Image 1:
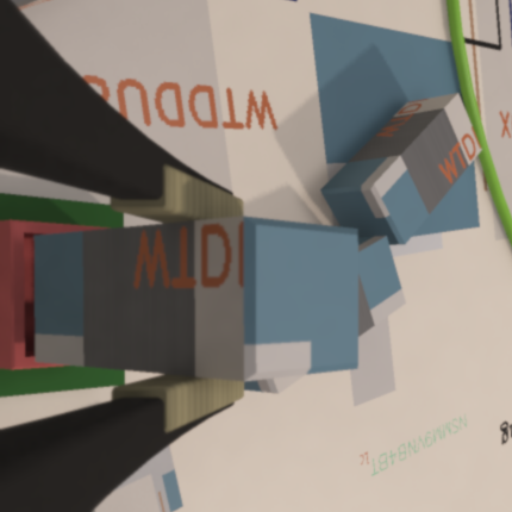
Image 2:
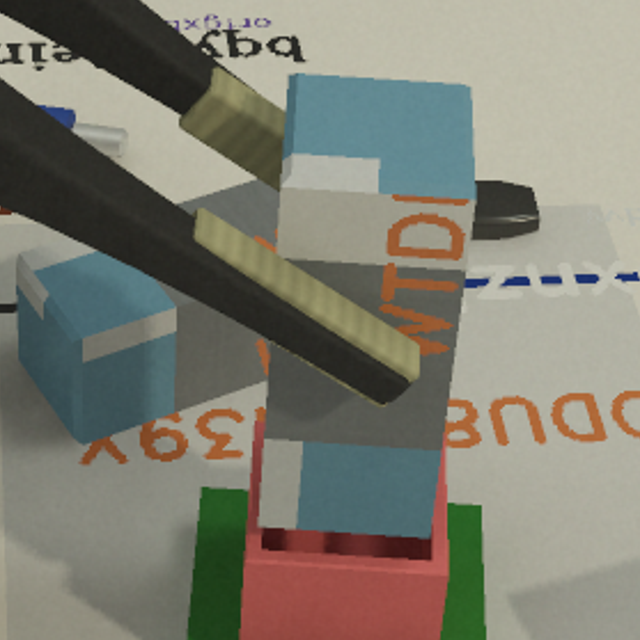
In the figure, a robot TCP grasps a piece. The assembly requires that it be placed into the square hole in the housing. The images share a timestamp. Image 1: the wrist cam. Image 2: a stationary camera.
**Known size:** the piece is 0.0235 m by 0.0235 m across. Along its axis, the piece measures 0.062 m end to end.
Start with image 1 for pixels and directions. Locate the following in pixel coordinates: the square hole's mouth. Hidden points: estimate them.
(86, 295)

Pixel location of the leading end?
(93, 298)

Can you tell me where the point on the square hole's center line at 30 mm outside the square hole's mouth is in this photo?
(174, 294)

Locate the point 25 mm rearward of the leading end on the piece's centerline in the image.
(168, 298)

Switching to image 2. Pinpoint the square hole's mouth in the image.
(348, 493)

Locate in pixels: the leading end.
(345, 477)

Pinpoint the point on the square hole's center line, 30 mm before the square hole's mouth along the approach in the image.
(363, 337)

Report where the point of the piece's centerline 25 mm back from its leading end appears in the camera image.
(358, 346)

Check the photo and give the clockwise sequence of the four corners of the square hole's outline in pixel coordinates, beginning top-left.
(268, 430), (431, 440), (432, 561), (260, 549)

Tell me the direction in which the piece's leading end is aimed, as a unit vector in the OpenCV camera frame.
[-0.05, 0.78, 0.63]

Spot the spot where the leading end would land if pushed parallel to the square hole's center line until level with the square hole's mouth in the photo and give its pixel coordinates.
(343, 497)

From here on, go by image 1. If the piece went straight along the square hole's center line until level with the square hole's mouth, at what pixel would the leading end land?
(82, 298)

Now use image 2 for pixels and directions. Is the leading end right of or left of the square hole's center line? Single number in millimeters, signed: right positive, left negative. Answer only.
-1

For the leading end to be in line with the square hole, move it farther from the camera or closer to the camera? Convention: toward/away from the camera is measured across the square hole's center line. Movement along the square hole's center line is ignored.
farther

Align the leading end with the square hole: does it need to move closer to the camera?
no

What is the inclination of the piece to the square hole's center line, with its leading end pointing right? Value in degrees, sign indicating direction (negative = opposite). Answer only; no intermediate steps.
0
